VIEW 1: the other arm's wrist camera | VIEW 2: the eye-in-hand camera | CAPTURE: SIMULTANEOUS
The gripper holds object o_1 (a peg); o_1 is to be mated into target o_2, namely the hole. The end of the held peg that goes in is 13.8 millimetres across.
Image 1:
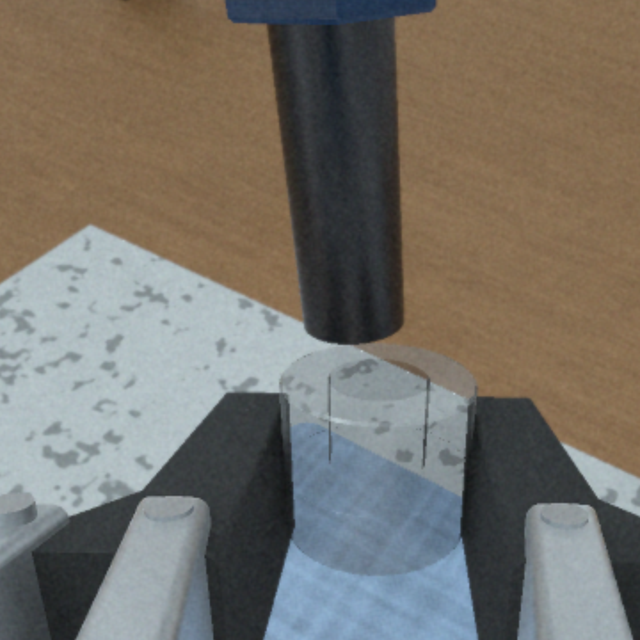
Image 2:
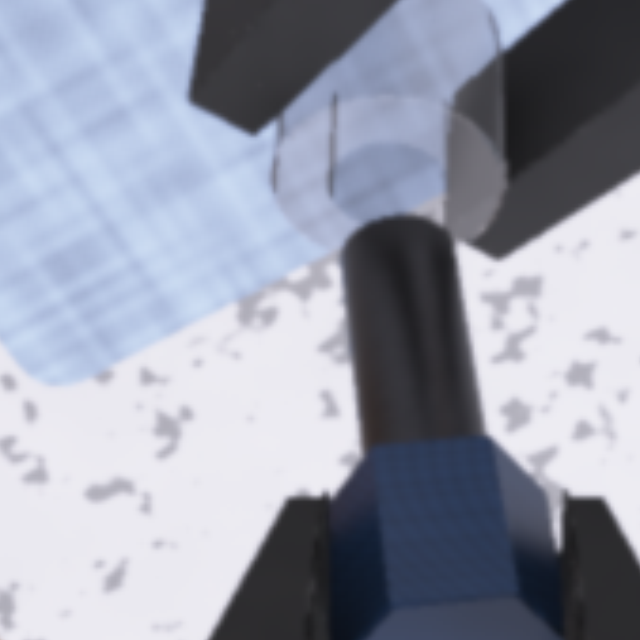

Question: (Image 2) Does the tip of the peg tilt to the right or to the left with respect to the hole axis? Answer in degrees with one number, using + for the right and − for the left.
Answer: -7

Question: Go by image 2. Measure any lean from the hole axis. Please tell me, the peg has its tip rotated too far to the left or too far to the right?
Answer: Too far to the left.

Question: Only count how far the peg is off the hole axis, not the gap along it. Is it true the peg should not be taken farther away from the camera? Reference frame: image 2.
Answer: Yes

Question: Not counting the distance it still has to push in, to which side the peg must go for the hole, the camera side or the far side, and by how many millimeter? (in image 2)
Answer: To the camera side, 4 mm.

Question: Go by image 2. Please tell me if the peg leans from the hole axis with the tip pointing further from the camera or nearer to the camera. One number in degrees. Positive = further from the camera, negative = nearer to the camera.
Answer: 2

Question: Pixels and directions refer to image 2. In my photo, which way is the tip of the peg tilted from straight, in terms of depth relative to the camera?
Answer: Away from the camera

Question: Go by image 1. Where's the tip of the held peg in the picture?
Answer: [354, 321]

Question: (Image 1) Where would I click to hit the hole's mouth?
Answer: [379, 378]

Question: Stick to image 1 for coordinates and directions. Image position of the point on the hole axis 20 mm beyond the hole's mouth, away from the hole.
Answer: [382, 229]

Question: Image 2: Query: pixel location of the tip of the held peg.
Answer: [397, 257]

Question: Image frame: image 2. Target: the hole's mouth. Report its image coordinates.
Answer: [388, 186]

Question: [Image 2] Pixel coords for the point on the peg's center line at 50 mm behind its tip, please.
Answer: [448, 614]

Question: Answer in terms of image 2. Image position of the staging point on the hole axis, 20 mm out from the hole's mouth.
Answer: [385, 316]

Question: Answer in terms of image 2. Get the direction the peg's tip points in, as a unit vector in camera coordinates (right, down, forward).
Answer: [-0.11, -0.79, 0.60]

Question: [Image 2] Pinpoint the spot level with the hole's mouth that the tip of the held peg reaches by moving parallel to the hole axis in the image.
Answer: [398, 213]

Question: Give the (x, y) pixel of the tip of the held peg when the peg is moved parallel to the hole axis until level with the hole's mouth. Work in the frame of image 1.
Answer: [354, 369]

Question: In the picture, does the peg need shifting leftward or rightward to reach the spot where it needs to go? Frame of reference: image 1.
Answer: It needs shifting rightward.

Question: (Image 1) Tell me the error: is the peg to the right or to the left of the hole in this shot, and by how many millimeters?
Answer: To the left, 4 millimeters
